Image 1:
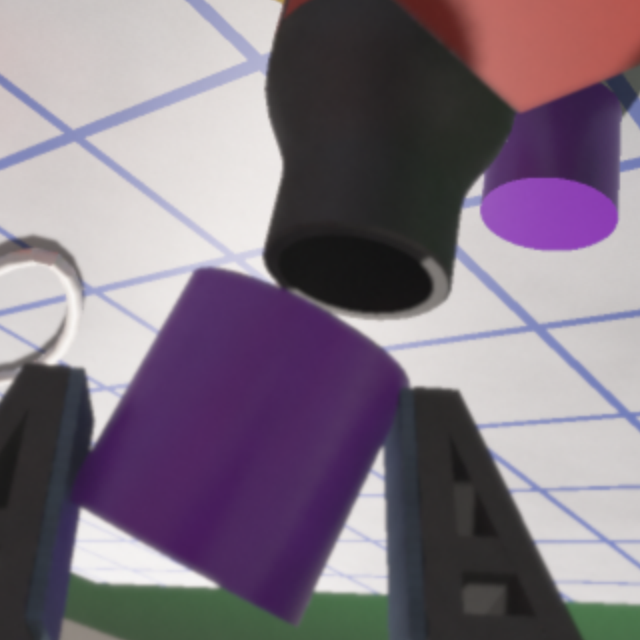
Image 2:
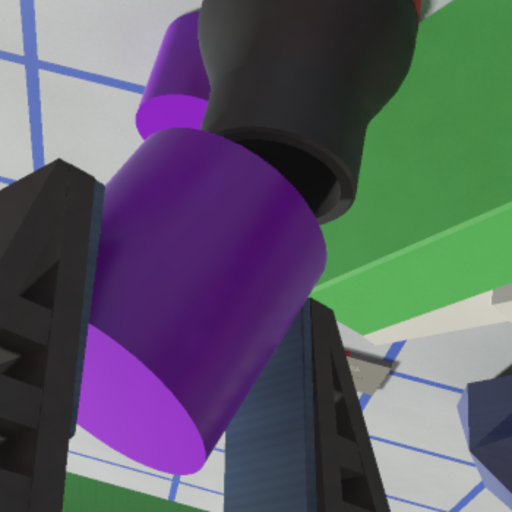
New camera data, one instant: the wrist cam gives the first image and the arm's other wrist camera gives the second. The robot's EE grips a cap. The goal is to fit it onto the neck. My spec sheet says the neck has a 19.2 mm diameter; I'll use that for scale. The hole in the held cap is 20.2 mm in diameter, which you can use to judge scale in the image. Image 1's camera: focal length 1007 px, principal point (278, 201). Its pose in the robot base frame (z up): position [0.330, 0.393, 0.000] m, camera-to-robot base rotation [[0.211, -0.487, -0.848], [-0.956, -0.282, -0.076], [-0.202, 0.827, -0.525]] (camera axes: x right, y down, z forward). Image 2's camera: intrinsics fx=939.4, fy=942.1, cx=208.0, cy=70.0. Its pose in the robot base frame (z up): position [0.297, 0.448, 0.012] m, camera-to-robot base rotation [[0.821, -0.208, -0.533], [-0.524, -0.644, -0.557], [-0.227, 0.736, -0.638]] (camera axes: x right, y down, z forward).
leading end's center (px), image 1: (300, 329)
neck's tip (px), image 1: (355, 276)
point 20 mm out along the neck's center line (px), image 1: (318, 470)
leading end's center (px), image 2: (229, 211)
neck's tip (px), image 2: (271, 182)
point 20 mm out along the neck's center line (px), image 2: (234, 344)
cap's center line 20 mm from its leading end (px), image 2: (121, 355)
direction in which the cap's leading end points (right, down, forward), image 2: [0.53, -0.60, 0.61]
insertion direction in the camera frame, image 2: [0.23, -0.74, 0.64]
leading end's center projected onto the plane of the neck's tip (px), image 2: (241, 164)
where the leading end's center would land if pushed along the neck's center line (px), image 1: (312, 272)
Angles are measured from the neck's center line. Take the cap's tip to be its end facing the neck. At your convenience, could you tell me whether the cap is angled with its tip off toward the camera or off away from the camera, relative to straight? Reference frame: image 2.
Away
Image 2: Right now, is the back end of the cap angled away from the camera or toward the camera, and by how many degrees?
Toward the camera, 2 degrees
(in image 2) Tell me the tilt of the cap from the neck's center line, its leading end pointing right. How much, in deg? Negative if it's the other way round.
+19
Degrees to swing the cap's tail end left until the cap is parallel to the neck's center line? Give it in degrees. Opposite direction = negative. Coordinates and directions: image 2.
-19
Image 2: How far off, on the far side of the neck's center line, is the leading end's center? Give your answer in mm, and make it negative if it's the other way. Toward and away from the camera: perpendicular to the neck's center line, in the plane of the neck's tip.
-2
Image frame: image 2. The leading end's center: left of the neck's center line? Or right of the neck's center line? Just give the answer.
left
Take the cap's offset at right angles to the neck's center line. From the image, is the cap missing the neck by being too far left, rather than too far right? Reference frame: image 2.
Yes
